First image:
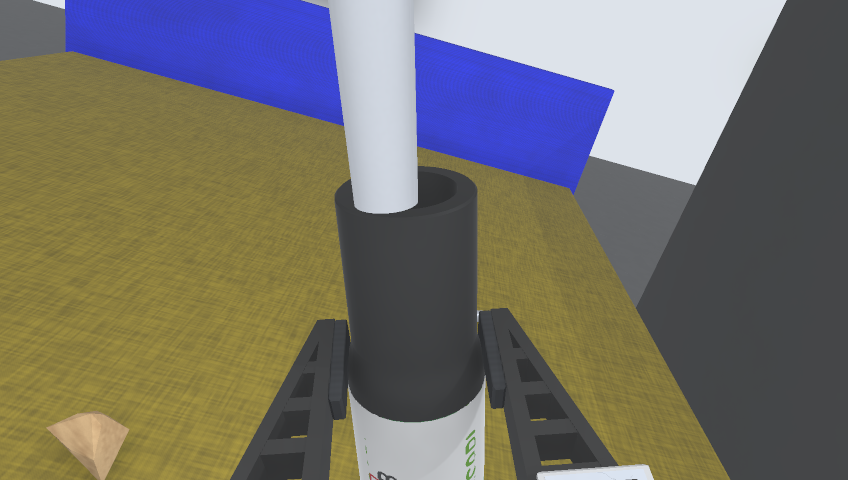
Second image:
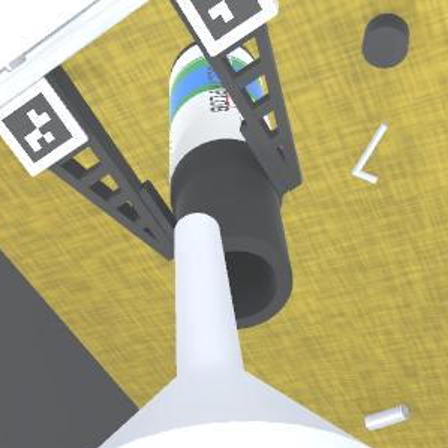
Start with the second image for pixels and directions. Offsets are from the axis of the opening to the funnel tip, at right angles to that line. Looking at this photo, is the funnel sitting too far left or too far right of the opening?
It's sitting too far left.

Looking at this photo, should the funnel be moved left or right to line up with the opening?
It should be moved right.

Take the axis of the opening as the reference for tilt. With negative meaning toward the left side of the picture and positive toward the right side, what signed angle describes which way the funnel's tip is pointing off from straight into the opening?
-2°

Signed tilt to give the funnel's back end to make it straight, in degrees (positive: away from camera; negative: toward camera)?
-2°

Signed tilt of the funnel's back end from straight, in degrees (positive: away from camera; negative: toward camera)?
+2°

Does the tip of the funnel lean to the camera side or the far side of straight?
It leans to the camera side, by 2°.

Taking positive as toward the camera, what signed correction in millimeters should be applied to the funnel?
-18.1 mm

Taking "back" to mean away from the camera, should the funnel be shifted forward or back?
back

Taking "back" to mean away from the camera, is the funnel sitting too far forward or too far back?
too far forward
